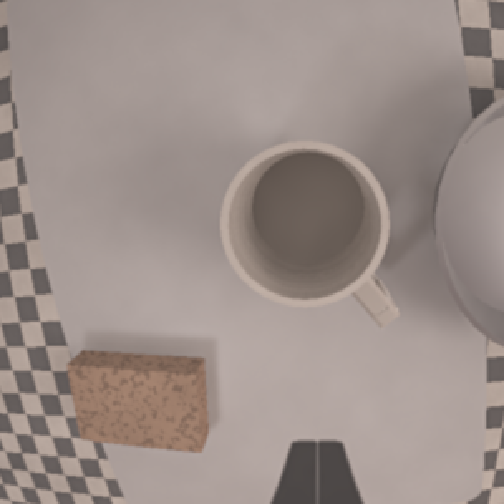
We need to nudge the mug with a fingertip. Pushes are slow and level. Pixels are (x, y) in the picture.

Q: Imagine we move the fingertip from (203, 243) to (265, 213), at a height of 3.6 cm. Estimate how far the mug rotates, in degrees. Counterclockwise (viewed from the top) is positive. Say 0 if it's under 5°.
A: -17
